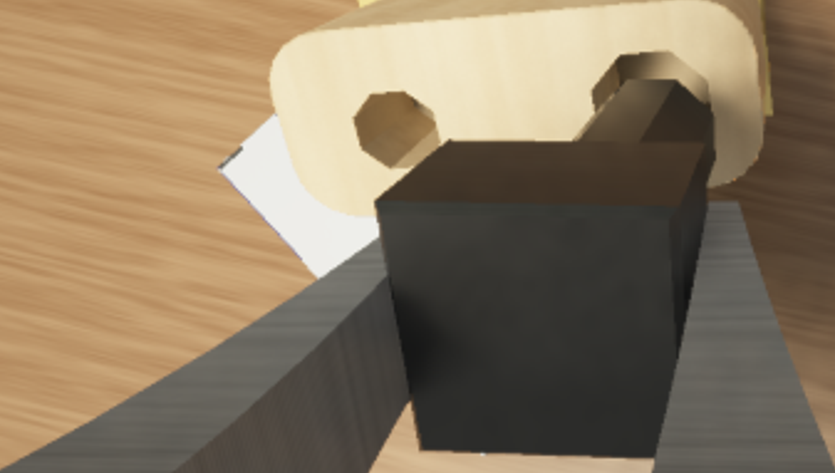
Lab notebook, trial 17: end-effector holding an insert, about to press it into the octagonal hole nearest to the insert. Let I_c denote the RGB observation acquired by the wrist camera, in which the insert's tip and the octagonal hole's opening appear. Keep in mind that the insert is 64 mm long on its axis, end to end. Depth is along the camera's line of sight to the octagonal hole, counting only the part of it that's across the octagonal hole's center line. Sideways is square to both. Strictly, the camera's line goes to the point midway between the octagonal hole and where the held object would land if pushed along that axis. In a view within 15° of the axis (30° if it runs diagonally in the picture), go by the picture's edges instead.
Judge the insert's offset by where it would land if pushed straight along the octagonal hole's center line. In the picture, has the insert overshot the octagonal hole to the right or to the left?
It has overshot to the right.
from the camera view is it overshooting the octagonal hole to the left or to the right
to the right
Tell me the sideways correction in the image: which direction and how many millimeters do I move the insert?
Left, 2 mm
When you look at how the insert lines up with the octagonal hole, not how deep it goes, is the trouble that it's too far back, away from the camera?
Yes
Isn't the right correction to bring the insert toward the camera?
Yes
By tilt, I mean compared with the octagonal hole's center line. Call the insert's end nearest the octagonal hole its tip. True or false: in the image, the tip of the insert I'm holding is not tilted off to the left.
True
